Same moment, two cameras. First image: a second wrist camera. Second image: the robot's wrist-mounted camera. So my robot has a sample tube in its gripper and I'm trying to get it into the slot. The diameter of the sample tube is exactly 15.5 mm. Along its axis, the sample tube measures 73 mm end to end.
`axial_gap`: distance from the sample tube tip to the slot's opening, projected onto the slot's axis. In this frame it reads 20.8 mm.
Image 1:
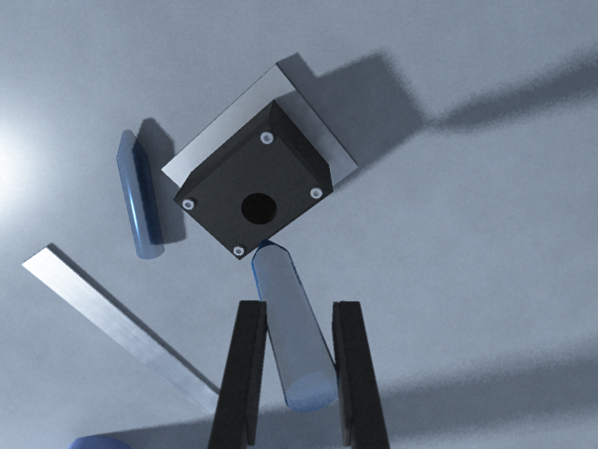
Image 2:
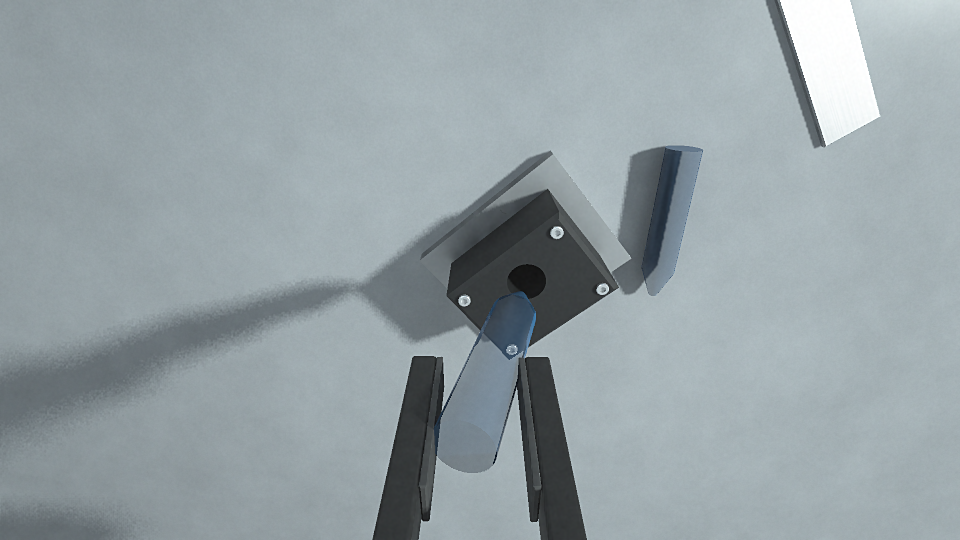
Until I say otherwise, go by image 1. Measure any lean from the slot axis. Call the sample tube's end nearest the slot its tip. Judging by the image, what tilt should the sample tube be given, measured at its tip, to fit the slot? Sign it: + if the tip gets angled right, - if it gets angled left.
14°

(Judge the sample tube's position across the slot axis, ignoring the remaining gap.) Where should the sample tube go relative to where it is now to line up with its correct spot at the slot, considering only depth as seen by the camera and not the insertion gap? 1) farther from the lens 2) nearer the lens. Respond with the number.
2
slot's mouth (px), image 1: (259, 209)
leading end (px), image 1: (265, 242)
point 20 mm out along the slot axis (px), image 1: (254, 231)
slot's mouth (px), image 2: (526, 281)
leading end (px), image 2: (520, 295)
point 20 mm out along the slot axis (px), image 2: (531, 306)
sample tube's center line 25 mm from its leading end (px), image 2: (506, 332)
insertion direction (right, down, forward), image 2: [0.01, -0.43, 0.90]
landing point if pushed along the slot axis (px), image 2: (516, 271)
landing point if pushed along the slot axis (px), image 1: (268, 218)
